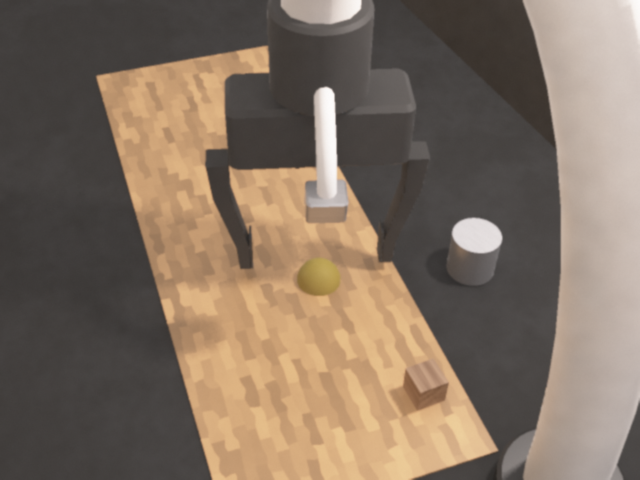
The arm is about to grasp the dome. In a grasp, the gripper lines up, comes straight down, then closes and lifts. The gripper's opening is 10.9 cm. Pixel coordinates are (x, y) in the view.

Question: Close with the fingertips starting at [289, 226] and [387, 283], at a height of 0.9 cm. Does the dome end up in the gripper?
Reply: No
